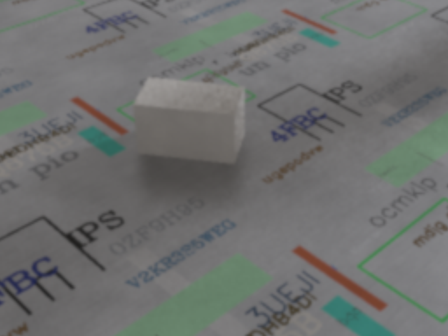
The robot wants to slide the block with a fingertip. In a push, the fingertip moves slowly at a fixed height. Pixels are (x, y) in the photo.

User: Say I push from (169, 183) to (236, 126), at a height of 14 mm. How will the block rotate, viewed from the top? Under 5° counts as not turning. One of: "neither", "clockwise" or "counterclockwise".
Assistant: counterclockwise
